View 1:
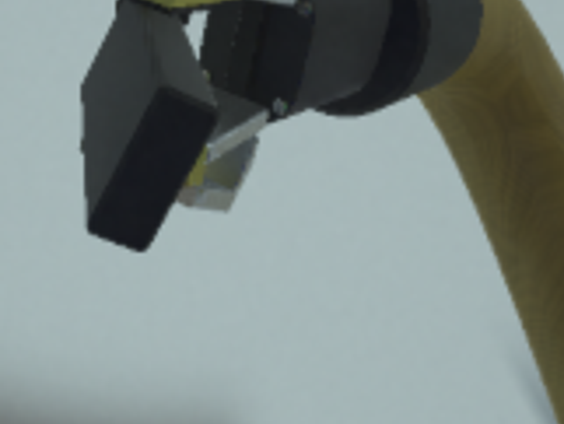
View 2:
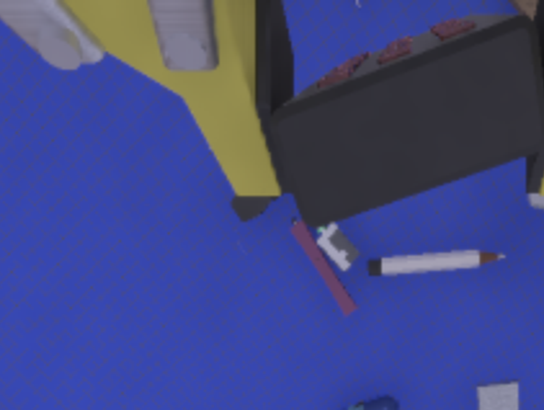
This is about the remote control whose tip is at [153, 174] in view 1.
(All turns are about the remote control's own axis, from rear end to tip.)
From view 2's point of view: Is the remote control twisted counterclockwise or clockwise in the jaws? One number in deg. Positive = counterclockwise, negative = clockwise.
16

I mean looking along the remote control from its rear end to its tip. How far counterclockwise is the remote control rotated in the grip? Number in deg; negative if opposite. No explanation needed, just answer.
16

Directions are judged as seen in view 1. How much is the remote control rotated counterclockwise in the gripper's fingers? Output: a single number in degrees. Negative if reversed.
-16
